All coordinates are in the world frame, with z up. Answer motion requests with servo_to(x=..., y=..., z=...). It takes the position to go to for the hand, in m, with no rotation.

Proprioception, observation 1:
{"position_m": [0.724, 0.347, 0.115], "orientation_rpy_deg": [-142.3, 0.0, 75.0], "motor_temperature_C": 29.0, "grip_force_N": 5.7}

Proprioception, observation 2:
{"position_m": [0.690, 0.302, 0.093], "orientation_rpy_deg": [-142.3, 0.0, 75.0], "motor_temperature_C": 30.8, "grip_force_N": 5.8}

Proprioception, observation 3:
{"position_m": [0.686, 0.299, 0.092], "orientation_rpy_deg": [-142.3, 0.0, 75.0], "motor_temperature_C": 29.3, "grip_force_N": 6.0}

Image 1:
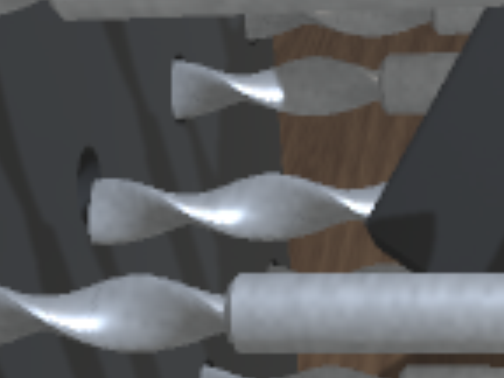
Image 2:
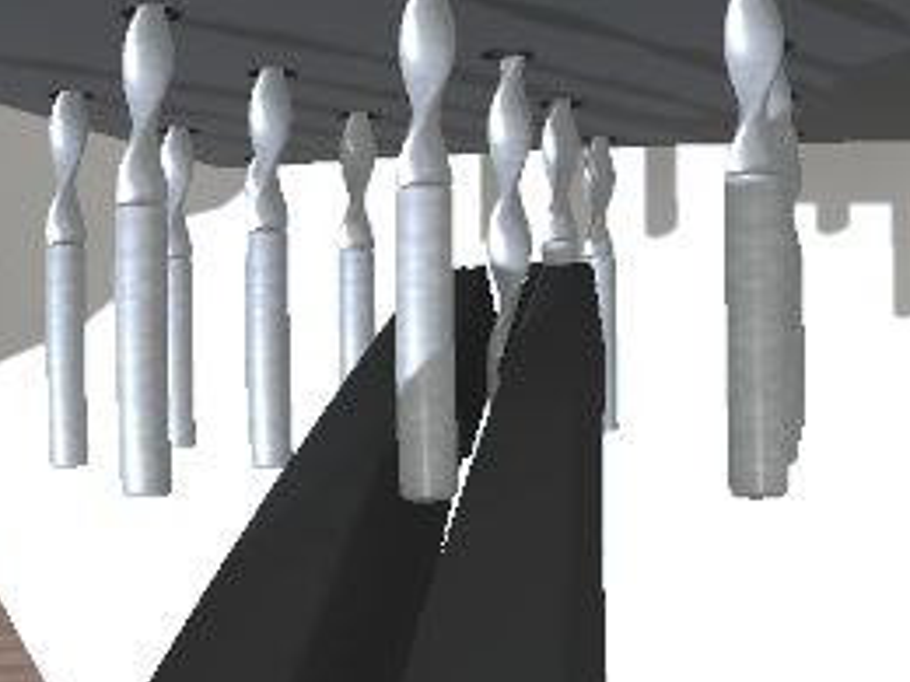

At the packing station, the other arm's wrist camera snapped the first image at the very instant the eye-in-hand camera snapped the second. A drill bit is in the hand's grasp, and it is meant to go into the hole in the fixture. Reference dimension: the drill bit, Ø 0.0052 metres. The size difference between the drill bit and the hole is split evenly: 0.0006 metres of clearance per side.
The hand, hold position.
servo_to(x=0.686, y=0.299, z=0.092)
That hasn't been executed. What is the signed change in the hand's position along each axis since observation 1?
[-0.038, -0.048, -0.023]
